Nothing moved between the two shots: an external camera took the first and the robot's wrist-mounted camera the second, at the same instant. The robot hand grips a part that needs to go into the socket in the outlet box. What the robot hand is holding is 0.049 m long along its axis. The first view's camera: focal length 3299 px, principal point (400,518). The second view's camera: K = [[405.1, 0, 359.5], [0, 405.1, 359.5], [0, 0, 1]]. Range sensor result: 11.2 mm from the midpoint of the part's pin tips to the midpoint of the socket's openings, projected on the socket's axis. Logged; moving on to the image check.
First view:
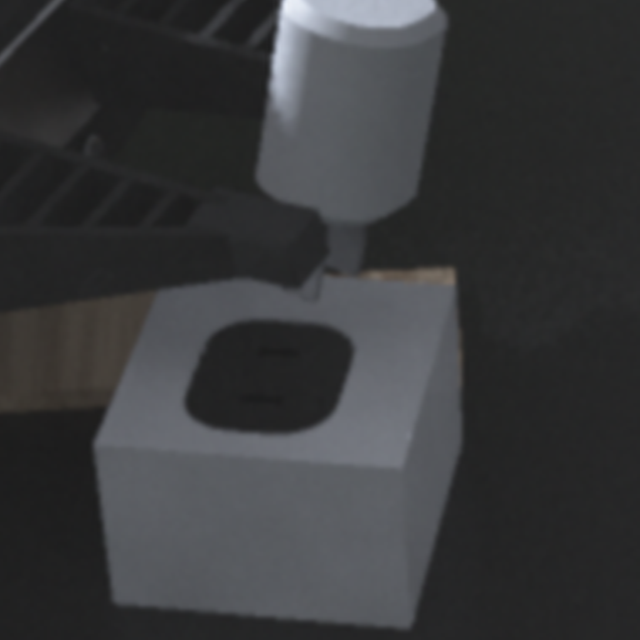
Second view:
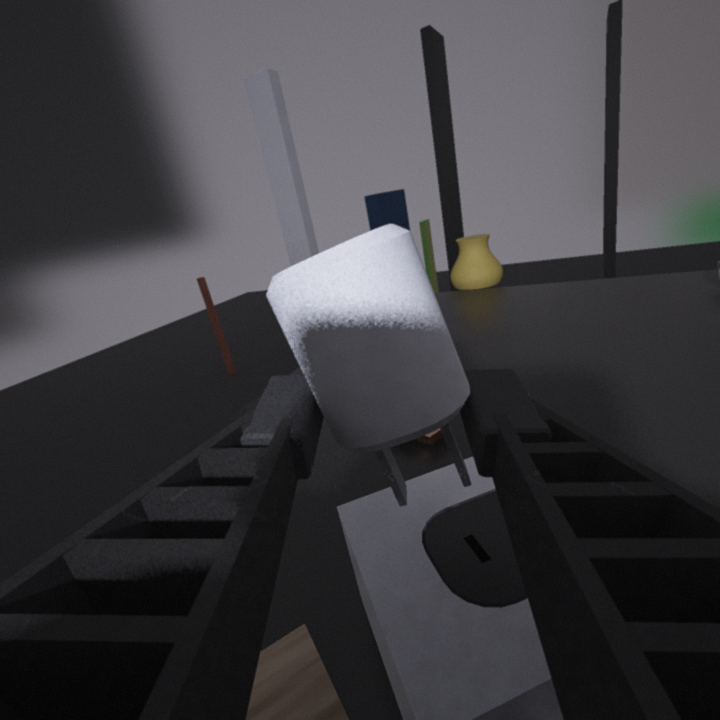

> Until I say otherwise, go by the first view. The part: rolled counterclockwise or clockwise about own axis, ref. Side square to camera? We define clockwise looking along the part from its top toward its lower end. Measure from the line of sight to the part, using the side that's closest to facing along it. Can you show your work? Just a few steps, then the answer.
Across its lower end, its midline runs from (303,276) to (336,290)
Square to the camera, that would run from (300,279) to (339,286)
So it's rolled about 27° clockwise
Answer: clockwise
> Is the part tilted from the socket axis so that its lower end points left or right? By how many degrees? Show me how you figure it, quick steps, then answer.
Lower end at (320,283)
30 mm back along its center line: (348,110)
If it were straight, that would be at (309,120)
The difference has a component of 40.8 px right
At about 6.48 px/mm, that's 40.8 / 6.48 = 6.3 mm
Its top leans asin(6.3 / 30) = 12° that way, so its lower end points left
Answer: 12° left
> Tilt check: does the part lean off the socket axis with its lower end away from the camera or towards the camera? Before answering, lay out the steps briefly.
If it were straight, the part would be seen about 56° from end-on
It's seen about 64° from end-on
Its top leans 64 - 56 = 8° away from the camera, so its lower end points towards the camera
Answer: towards
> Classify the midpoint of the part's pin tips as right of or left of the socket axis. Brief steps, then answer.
Lower end at (320,283), socket at (269,375)
Gap along the axis ≈ 11.2 mm
Pushed straight in, it lands at (324,340)
Its miss has a component of 56.6 px right
Scale that way ≈ 6.23 px/mm
Offset = 56.6 / 6.23 = 9.1 mm
Answer: right
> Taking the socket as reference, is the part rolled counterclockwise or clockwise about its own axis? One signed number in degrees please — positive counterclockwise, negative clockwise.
-20
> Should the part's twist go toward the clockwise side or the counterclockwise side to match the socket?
counterclockwise
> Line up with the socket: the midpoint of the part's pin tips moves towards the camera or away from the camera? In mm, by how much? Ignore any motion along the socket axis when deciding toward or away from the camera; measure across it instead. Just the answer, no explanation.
8.4 mm towards
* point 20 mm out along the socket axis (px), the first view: (261,270)
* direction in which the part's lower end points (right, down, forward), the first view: [-0.16, 0.85, 0.50]
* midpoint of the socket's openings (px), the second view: (505,536)
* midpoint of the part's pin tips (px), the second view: (434,487)
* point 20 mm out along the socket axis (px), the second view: (497,450)
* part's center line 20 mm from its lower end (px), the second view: (396,398)
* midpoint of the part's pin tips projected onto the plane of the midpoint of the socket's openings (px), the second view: (441,531)
